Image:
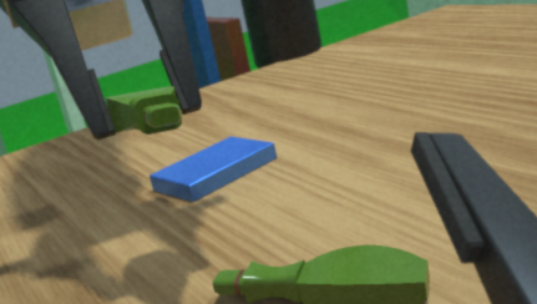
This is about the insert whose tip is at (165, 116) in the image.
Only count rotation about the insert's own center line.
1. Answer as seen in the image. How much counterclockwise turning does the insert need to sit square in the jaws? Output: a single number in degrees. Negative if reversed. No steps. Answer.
6
